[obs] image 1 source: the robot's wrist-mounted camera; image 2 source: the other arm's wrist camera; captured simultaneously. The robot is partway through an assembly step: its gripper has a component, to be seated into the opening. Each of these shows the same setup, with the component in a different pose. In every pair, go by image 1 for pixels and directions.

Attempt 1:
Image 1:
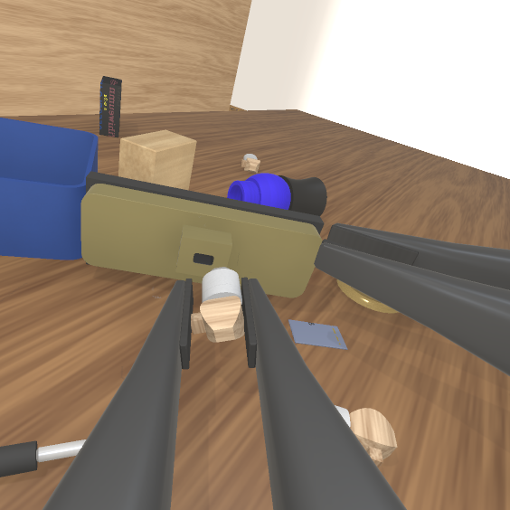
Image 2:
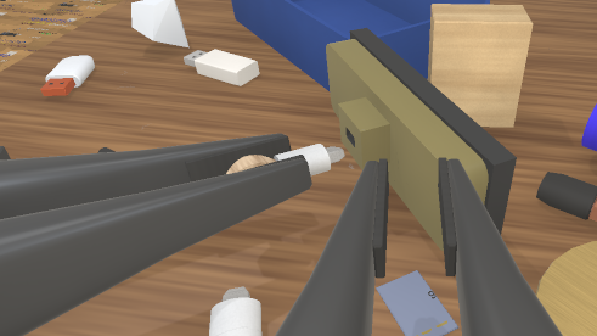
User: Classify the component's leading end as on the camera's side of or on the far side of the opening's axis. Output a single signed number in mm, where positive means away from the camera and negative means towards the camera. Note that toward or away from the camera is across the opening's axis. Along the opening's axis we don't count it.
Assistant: 2
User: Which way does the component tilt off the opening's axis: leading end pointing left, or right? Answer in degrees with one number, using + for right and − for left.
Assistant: -1
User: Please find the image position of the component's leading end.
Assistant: (219, 270)
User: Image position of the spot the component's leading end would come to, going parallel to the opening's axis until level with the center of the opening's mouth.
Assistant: (219, 262)

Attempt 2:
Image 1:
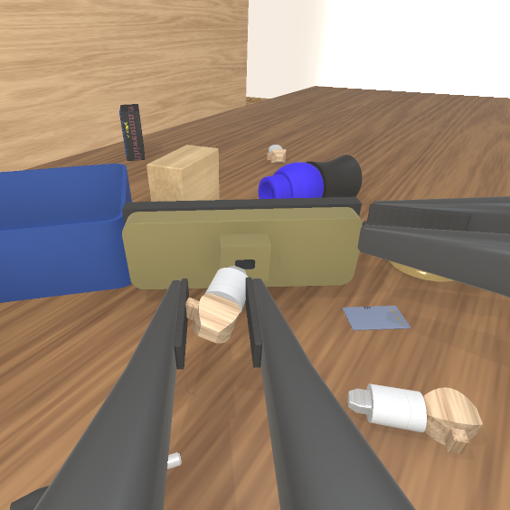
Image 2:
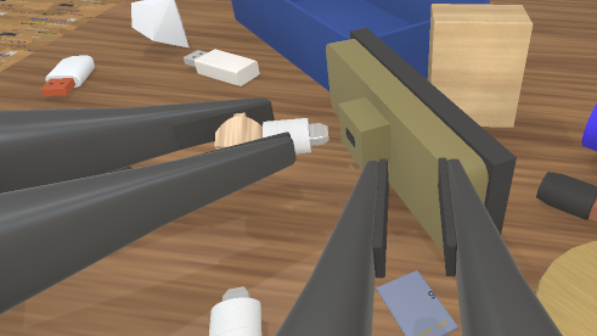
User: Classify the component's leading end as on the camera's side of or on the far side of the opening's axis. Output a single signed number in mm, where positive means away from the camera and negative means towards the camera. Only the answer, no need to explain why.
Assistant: -2
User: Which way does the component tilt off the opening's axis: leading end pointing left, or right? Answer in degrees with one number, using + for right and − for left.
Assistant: 18
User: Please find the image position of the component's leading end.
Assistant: (238, 270)
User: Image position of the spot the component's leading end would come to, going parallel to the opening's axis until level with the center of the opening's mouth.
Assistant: (237, 260)

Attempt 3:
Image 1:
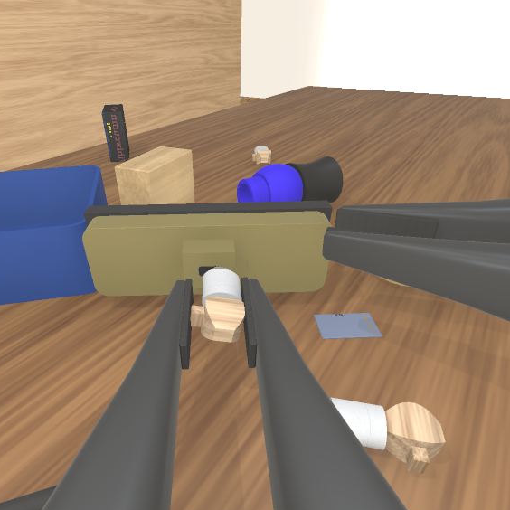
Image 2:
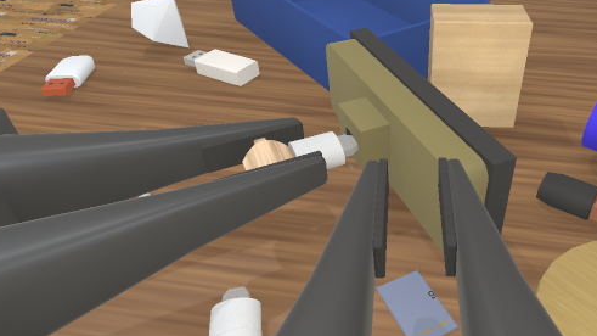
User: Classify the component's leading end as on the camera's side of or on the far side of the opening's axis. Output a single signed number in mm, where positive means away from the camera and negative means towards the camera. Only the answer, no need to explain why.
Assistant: -1
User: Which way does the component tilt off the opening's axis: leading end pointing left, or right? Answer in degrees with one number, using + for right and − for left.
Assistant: 0
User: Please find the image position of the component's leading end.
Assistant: (220, 269)
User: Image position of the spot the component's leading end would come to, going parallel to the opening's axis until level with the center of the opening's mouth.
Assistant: (220, 269)
